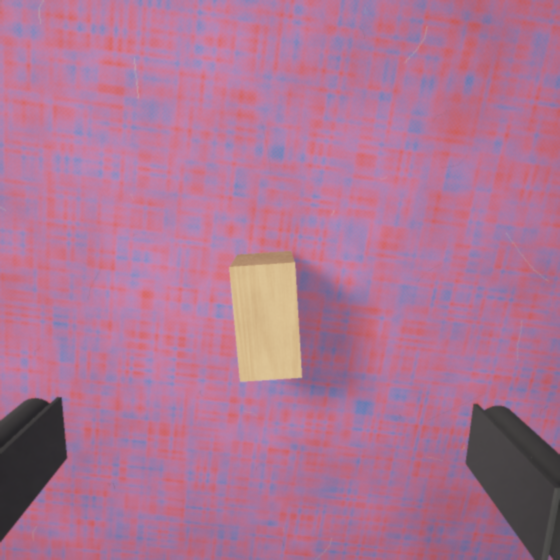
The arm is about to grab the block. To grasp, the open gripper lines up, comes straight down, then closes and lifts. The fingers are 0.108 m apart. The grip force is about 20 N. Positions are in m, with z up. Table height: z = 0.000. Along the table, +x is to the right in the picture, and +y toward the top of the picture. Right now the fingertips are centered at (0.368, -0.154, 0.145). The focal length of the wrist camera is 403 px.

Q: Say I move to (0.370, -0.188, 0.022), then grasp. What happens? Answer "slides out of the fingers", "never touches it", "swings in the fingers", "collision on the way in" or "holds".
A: holds

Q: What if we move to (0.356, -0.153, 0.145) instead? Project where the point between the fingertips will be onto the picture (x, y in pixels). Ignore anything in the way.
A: (222, 426)

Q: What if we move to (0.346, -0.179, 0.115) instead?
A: (207, 444)

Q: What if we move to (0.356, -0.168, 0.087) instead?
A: (242, 380)

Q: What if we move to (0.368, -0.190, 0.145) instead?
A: (269, 542)
